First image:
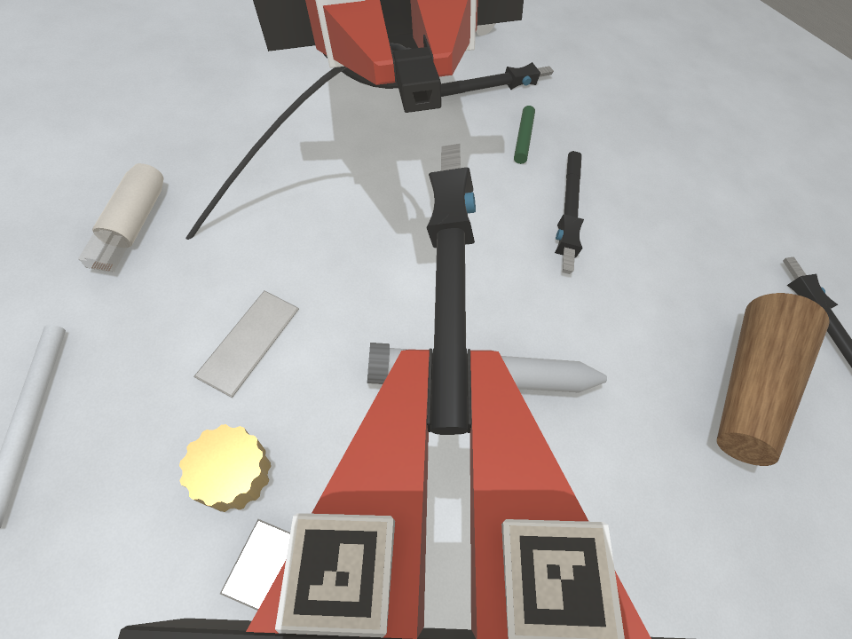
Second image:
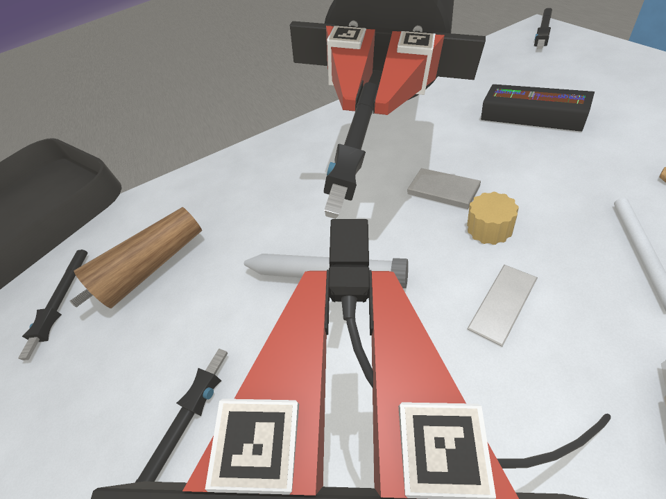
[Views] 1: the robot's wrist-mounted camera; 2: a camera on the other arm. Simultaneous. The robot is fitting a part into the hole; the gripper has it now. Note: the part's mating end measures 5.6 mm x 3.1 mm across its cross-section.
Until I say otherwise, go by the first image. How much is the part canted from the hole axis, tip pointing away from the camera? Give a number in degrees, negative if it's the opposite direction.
-5
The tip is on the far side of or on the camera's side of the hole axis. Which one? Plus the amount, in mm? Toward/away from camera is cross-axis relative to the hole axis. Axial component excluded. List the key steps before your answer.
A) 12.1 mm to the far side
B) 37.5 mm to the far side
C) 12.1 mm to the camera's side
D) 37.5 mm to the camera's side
The first image: tip at x=451, y=148, hole at x=422, y=97
The second image: tip at x=331, y=215, hole at x=349, y=225
Let g be the gap along the axis, d the offset away from the first image's camera, and s the offset to the right in the first image
s ≈ 3.5 mm
In the first image it looks 15.9 mm out along the axis: 0.47 g + 0.88 d - 0.02 s = 15.9
In the second image it looks 3.8 mm out along the axis: 0.84 g - 0.52 d + 0.14 s = 3.8
Solving: g = 11.4 mm, d = 12.1 mm
=> A
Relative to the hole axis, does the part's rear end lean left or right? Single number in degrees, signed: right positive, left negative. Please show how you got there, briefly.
Tip at x=451, y=148
50 mm back along its center line: x=450, y=290
If it were straight, that would be at x=493, y=269
The difference has a component of 47.8 px left
At about 4.22 px/mm, that's 47.8 / 4.22 = 11.3 mm
Its rear end leans asin(11.3 / 50) = 13° that way, so its tip points right
=> -13
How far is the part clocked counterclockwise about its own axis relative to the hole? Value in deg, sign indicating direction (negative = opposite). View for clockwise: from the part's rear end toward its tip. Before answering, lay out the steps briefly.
Across its tip, its midline runs from x=442, y=150 to x=461, y=147
Matched to the hole, that would run from x=442, y=148 to x=461, y=148
So it's rolled about 10° counterclockwise
=> 10
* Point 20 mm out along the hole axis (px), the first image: x=433, y=134
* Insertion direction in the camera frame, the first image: [-0.16, -0.78, 0.61]
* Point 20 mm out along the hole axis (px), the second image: x=349, y=175
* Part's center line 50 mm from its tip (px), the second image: x=357, y=130
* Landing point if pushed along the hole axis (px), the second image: x=330, y=242
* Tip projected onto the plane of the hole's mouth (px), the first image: x=444, y=128
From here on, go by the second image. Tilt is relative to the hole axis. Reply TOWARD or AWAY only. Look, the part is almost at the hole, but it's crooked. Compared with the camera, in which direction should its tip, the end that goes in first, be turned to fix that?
AWAY
